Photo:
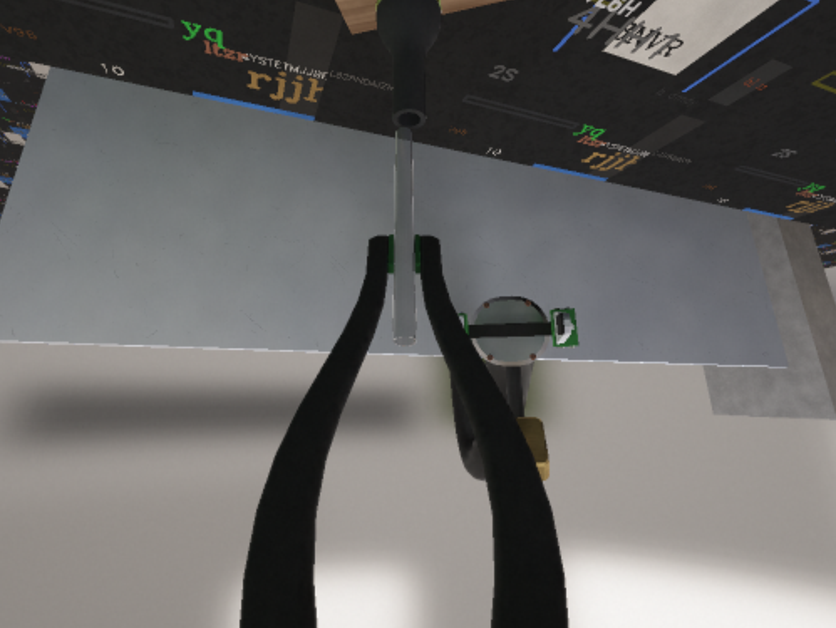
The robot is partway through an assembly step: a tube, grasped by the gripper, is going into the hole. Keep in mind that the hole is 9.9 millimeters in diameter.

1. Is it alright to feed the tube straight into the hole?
Not yet. Swing the tube's tail end 18° away from the viewer, pivoting on its leading end. Move the tube 2.4 mm to the right and 6.5 mm toward the viewer. Then push it straight in.
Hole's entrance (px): (409, 119)
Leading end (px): (403, 133)
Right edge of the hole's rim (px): (420, 119)
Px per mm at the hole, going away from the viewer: 1.4
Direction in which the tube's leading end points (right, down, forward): [0.00, -0.80, 0.60]
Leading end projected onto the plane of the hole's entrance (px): (403, 128)
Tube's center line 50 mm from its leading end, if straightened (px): (403, 240)
